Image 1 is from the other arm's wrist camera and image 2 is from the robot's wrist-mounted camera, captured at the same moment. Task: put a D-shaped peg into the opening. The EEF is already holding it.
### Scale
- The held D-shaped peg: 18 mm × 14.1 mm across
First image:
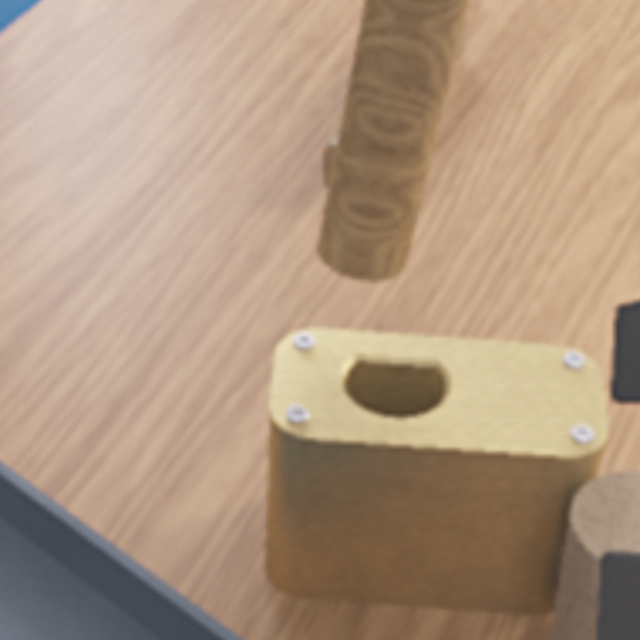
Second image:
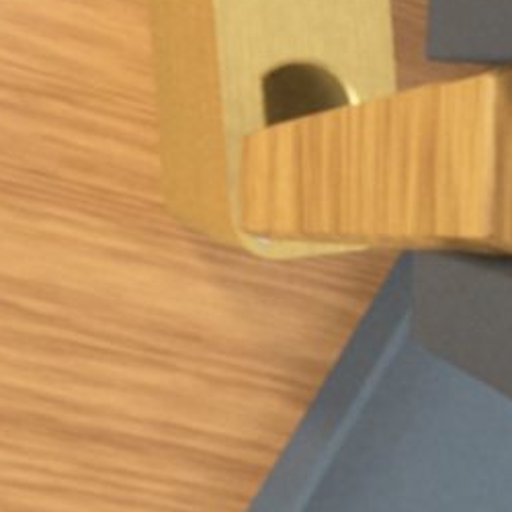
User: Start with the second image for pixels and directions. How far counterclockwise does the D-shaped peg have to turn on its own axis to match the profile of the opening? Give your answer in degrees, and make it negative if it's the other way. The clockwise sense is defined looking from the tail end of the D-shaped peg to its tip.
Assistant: 8

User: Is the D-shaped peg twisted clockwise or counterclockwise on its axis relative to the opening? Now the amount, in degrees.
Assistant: Clockwise, 8°

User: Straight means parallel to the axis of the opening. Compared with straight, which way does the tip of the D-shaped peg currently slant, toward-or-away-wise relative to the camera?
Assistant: Away from the camera

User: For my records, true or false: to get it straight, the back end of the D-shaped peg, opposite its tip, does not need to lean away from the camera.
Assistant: False

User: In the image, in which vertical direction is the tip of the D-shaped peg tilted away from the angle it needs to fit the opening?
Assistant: Down

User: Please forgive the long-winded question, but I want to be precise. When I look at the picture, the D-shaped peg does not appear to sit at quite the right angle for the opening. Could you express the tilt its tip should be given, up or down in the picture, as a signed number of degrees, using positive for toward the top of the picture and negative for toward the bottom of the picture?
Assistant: +5°

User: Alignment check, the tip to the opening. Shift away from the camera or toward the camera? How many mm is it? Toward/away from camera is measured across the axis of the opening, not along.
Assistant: Away, 11.0 mm

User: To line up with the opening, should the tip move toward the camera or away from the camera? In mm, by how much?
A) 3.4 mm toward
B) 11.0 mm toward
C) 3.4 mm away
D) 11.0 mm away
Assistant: D

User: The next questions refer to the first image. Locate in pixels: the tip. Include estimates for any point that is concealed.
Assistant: (361, 258)

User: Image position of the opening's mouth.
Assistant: (395, 380)

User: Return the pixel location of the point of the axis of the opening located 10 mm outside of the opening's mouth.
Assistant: (399, 341)

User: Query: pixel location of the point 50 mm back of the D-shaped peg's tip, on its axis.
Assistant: (412, 19)

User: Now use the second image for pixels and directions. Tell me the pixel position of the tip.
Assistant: (269, 184)

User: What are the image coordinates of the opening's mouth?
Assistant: (302, 119)

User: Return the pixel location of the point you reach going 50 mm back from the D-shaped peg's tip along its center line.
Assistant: (363, 174)

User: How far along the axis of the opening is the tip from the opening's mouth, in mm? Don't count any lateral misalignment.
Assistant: 19.2 mm

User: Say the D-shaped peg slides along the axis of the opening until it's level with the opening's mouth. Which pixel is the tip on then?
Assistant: (233, 175)

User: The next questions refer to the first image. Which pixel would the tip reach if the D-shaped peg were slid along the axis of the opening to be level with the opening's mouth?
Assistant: (355, 334)

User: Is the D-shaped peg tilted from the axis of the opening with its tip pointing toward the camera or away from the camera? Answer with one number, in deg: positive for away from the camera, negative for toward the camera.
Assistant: -5
